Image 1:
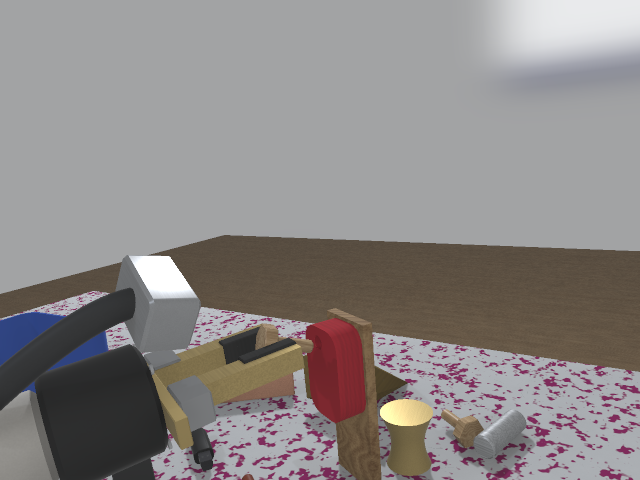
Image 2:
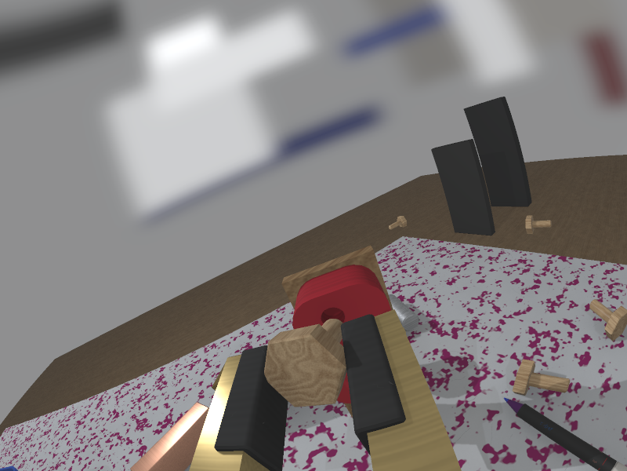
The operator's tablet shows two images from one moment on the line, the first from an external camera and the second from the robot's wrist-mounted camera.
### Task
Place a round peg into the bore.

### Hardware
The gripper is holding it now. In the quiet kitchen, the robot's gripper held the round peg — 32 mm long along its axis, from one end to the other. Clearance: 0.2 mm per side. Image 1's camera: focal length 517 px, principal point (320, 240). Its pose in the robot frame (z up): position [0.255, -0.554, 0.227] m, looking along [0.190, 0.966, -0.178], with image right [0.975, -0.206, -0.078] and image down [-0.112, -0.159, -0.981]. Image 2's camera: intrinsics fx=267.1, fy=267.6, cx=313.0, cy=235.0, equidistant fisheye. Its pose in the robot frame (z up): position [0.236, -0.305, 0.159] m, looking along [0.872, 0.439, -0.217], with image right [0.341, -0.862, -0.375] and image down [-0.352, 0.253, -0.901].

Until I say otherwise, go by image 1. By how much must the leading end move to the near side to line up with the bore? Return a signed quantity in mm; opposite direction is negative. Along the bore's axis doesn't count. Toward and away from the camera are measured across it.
0.5
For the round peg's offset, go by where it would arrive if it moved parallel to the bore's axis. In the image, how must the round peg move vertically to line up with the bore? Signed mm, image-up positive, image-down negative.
+1.1 mm
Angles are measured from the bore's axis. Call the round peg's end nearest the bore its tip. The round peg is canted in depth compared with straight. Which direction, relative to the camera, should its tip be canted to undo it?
Away from the camera
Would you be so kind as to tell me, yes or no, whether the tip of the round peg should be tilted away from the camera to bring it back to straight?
Yes
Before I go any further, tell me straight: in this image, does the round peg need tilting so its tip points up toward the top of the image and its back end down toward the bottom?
Yes
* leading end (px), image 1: (311, 346)
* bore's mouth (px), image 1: (317, 342)
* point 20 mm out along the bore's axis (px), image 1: (288, 351)
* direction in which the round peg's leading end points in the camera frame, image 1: [0.91, 0.17, 0.37]
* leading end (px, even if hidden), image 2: (334, 328)
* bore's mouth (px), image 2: (333, 318)
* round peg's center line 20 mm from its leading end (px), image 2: (316, 353)
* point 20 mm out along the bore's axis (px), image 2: (335, 355)
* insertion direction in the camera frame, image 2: [0.03, -0.25, 0.97]
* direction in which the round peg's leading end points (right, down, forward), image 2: [0.31, -0.02, 0.95]
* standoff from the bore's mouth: 4.5 mm
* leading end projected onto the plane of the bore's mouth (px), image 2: (334, 321)
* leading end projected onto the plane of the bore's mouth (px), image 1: (318, 344)
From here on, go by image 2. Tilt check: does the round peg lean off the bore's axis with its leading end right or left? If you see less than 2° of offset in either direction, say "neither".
right
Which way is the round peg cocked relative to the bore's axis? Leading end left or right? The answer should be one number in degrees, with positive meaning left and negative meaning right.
-15
